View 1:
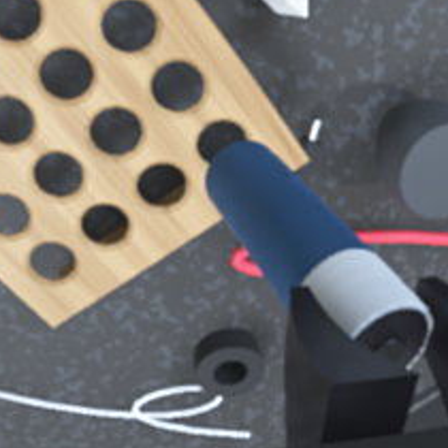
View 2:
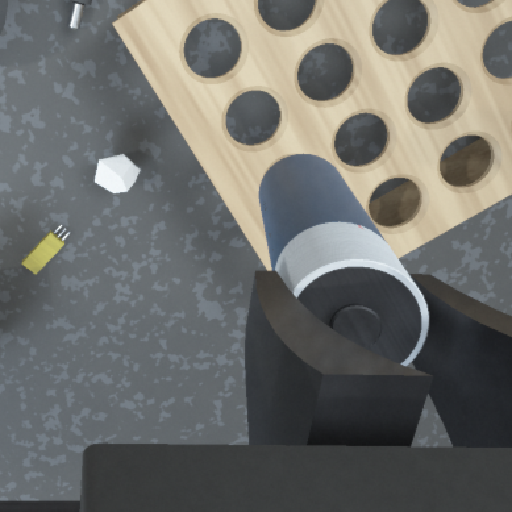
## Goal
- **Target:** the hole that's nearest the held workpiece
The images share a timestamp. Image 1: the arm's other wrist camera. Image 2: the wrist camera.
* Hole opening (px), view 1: (178, 88)
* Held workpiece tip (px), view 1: (241, 176)
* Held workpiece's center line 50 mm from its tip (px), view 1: (333, 286)
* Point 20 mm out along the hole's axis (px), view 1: (182, 105)
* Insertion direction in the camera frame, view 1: [-0.03, -0.49, 0.87]
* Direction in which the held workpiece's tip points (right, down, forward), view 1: [-0.25, -0.49, 0.84]
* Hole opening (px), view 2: (254, 119)
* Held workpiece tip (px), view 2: (301, 193)
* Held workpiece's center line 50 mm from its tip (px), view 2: (333, 271)
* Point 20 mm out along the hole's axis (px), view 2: (270, 131)
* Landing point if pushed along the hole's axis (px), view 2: (227, 123)
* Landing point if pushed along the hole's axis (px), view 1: (204, 82)
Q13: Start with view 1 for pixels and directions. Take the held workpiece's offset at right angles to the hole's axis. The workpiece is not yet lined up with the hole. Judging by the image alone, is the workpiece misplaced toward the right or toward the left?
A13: Toward the right
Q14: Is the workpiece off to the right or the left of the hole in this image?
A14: The right
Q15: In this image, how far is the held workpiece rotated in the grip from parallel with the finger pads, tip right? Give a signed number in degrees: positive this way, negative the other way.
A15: -13
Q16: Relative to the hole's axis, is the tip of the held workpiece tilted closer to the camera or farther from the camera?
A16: Closer
